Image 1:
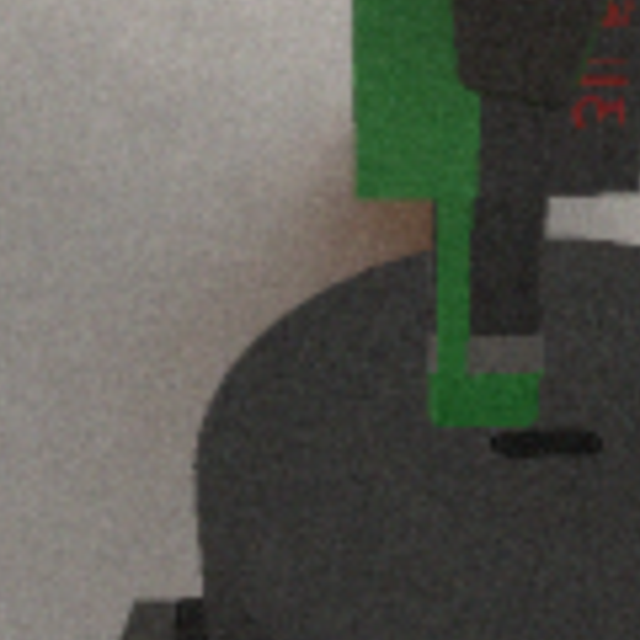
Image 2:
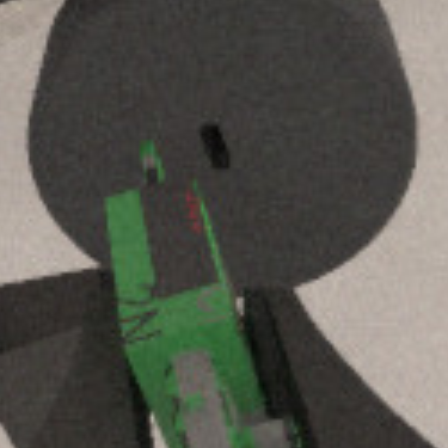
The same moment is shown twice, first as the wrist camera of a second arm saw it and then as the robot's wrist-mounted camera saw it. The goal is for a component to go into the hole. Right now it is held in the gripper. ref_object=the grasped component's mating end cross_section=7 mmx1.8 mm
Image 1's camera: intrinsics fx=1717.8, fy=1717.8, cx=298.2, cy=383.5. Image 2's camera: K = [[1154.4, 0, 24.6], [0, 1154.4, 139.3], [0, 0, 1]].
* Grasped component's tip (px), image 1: (483, 419)
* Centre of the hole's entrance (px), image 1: (546, 443)
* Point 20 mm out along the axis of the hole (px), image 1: (568, 205)
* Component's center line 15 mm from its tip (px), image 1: (489, 206)
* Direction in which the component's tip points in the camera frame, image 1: [0.03, 0.85, 0.52]
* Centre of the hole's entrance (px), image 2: (215, 147)
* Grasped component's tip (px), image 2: (152, 161)
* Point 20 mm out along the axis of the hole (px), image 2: (217, 236)
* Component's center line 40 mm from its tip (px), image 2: (195, 365)
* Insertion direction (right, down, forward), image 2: [0.13, -0.53, 0.84]
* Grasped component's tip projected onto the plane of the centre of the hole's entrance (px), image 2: (154, 127)
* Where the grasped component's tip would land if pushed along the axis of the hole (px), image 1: (478, 513)

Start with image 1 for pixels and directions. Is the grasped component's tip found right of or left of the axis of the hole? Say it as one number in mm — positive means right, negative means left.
-4

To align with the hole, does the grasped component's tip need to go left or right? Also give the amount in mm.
Right, 4 mm

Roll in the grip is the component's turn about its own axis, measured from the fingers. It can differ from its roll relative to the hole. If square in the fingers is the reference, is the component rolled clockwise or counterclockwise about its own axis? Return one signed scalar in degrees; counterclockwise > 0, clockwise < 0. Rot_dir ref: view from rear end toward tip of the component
20

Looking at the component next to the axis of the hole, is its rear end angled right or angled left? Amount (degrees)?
Left, 2°

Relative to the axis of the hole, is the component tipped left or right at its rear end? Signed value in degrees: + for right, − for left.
-2

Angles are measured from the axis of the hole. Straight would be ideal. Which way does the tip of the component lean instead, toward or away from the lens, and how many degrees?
Toward the lens, 8°

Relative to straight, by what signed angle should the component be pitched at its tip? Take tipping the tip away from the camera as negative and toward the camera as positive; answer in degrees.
-8°

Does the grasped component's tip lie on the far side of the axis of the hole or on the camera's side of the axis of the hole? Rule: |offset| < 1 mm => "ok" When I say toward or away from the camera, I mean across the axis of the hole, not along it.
Camera's side
